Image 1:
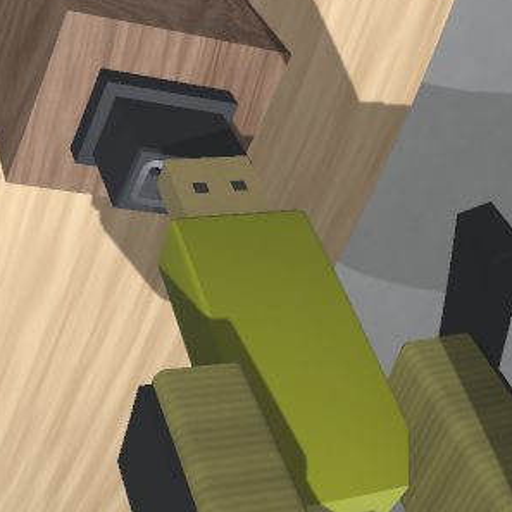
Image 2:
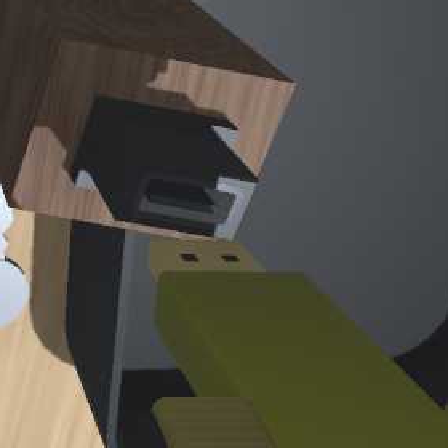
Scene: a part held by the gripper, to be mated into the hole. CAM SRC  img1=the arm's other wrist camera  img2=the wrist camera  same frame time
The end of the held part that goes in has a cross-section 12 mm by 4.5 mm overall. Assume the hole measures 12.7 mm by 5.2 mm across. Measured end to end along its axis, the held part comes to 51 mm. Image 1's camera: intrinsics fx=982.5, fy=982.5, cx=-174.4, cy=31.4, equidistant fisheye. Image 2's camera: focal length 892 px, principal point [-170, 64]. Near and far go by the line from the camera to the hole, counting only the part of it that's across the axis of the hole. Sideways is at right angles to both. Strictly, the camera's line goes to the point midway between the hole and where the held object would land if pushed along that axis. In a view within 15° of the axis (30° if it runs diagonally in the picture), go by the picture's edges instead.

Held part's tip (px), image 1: [202, 169]
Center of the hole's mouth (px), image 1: [184, 187]
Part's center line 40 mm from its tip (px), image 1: [308, 426]
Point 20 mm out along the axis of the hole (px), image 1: [232, 286]
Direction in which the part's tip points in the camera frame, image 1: [-0.02, -0.56, 0.83]
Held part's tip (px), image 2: [191, 253]
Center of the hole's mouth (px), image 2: [187, 201]
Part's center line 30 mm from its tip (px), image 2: [297, 386]
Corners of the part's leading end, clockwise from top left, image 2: [149, 238], [237, 239], [233, 268], [146, 267]
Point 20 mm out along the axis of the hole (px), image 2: [248, 287]
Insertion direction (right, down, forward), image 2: [0.01, -0.36, 0.93]
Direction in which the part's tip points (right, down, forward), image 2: [0.02, -0.26, 0.96]
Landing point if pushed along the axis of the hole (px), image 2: [181, 237]
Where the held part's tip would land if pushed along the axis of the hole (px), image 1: [192, 152]
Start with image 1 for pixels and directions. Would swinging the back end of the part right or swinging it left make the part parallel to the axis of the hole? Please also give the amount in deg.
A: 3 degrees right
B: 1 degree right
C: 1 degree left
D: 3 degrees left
A
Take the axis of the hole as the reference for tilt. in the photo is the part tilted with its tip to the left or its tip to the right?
right
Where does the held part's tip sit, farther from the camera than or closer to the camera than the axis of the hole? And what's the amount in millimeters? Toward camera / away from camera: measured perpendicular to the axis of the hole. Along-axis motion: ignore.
Closer, 4.9 mm
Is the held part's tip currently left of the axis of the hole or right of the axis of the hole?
Right
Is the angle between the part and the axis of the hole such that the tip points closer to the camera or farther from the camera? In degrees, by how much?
Closer, 5 degrees
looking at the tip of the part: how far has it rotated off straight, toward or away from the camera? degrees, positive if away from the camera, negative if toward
-5°
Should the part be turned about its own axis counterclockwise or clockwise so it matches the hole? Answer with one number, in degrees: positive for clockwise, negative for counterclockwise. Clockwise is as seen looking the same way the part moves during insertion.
11
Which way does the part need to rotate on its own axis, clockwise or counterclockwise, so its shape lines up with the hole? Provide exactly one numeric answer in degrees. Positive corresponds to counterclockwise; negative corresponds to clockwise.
-11
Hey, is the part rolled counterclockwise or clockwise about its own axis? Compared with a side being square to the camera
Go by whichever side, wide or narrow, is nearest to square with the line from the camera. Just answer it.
Clockwise
